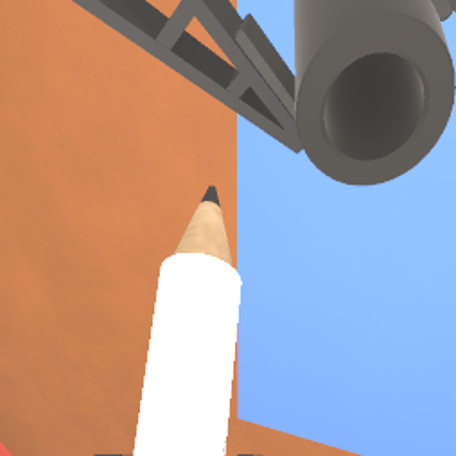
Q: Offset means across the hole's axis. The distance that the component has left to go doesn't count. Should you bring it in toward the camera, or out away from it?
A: In toward the camera

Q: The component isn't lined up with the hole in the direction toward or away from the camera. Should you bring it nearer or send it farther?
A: Nearer

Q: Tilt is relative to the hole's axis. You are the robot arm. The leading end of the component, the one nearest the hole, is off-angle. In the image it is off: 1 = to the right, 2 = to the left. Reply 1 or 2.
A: 1

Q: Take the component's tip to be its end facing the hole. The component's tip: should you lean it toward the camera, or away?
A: away

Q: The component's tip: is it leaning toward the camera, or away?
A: toward

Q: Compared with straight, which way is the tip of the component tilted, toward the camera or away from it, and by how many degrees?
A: Toward the camera, 11°

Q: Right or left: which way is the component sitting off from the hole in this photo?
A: left
